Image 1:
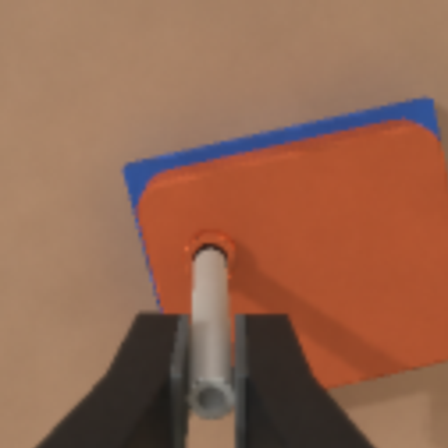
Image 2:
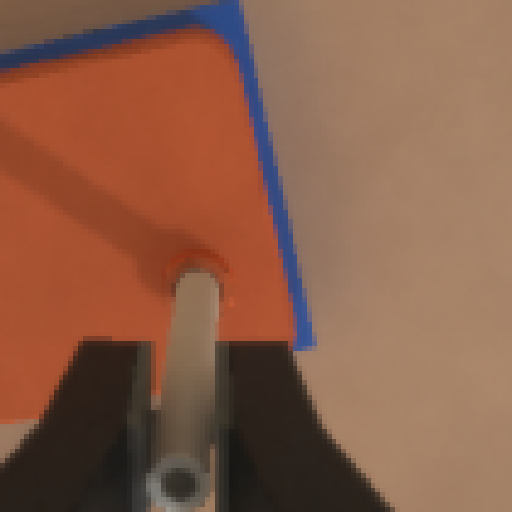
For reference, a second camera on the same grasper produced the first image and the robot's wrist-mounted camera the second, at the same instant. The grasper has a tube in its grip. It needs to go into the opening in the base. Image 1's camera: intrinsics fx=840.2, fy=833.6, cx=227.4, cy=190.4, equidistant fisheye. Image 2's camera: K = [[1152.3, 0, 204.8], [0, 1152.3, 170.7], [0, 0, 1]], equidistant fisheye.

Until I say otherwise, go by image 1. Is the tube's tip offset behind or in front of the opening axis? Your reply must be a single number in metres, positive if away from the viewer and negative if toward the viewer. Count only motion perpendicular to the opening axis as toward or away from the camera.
0.001
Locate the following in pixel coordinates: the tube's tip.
(210, 264)
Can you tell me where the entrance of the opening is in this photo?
(210, 260)
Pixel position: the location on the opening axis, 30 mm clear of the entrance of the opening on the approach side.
(207, 301)
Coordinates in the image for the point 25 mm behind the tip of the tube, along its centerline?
(210, 298)
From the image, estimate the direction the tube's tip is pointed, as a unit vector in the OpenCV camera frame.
[-0.02, -0.20, 0.98]
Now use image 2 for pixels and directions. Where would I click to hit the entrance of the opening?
(197, 292)
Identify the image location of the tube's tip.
(197, 290)
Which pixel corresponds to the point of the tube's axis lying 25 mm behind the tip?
(192, 340)
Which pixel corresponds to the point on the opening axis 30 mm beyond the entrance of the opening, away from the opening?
(196, 353)
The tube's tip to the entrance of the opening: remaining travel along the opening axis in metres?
Can't tell exactly from this far: probably 0.000 to 0.005 m. A closer look would help.
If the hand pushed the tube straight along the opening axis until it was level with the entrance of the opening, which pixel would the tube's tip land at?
(197, 288)
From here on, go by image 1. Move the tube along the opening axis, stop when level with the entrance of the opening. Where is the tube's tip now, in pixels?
(210, 263)
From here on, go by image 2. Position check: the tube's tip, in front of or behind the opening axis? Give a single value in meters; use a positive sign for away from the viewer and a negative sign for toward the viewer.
-0.001
